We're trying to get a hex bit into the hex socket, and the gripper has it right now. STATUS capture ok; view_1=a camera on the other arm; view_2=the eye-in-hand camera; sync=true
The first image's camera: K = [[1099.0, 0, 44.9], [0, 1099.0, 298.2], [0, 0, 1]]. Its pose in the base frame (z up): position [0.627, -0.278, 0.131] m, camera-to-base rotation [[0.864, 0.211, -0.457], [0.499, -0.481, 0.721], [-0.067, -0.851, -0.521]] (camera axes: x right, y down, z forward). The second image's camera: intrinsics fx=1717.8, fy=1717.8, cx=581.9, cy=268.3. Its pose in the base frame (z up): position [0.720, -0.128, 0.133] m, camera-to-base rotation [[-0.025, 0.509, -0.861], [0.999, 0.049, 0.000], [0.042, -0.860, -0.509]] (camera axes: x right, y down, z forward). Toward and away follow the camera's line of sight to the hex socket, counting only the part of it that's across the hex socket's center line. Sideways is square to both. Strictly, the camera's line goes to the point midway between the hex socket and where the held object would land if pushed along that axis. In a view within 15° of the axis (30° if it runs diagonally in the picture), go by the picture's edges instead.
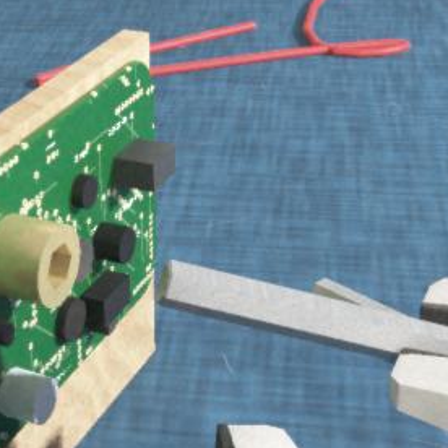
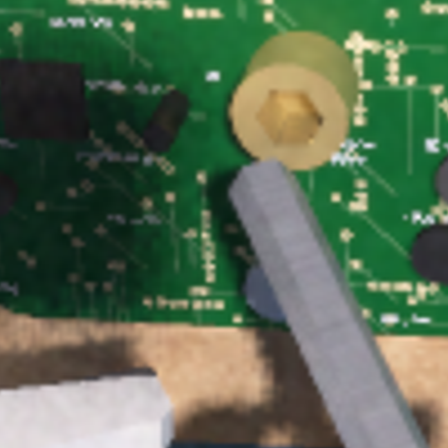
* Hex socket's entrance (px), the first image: x=59, y=266
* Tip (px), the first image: x=162, y=282
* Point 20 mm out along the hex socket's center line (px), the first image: x=185, y=295
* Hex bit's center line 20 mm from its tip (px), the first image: x=297, y=314
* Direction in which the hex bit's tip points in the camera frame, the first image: [-0.97, -0.23, -0.13]
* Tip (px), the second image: x=260, y=179
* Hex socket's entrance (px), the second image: x=289, y=118
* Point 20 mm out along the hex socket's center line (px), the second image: x=254, y=208
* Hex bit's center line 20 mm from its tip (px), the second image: x=331, y=330
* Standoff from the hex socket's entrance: 16.5 mm
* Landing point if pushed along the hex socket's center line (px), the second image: x=289, y=107
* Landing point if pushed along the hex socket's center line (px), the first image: x=58, y=259
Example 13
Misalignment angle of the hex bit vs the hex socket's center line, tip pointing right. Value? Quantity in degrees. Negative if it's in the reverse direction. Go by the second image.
-34
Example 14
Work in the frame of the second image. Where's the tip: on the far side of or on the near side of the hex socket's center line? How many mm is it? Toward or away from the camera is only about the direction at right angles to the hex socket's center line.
1.2 mm to the near side
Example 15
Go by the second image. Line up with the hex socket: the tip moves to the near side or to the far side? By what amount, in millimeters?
1.2 mm to the far side
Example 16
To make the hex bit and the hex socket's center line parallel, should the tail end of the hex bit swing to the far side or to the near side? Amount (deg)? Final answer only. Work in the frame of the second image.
9° to the near side
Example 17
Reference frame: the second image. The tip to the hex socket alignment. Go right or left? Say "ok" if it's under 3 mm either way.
ok
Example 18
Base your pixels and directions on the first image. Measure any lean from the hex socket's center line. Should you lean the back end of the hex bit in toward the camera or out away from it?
toward
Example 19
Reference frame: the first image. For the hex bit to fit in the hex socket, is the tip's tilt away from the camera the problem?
No
